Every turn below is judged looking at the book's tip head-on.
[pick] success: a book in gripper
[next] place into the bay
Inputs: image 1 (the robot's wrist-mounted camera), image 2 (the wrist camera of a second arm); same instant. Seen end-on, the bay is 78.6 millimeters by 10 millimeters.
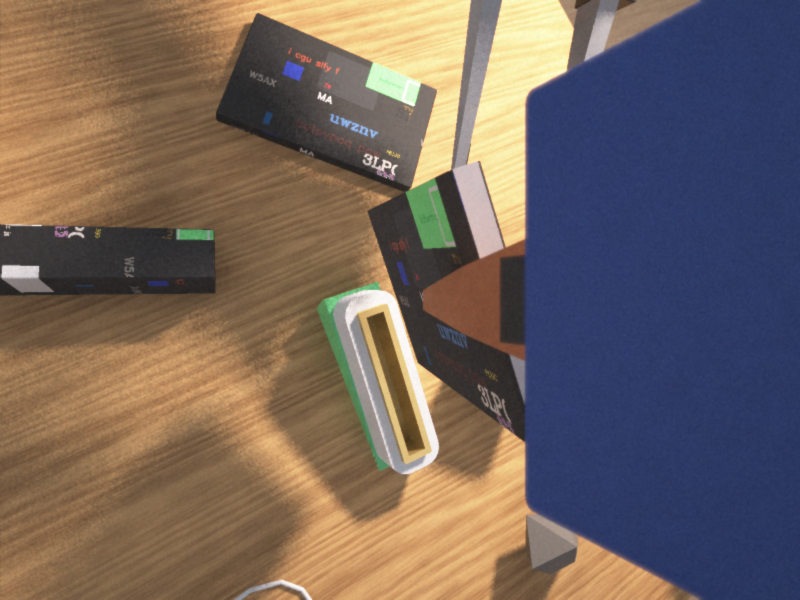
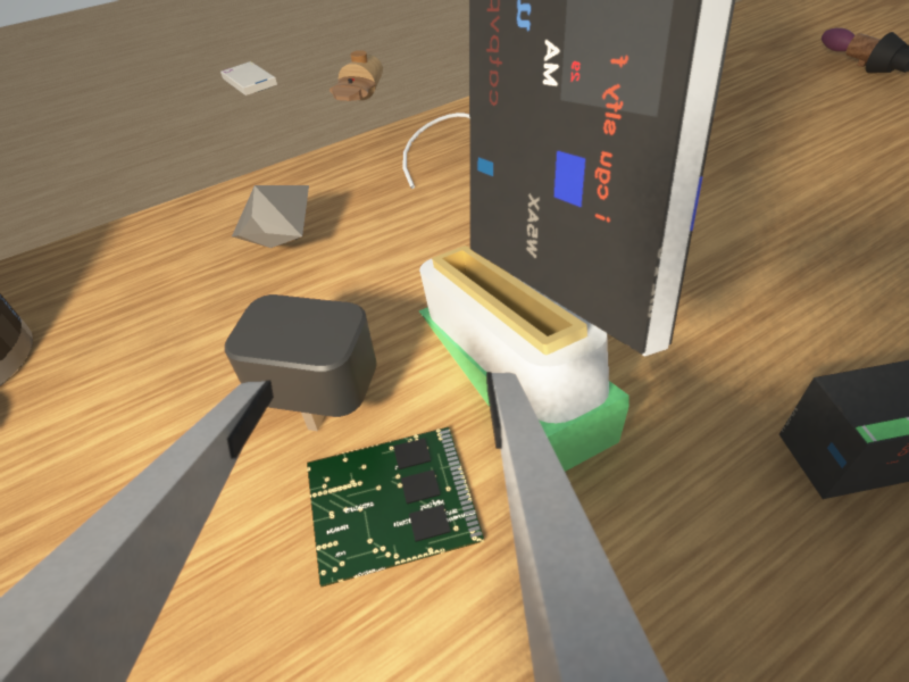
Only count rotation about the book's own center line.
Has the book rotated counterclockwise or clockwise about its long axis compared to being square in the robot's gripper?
clockwise
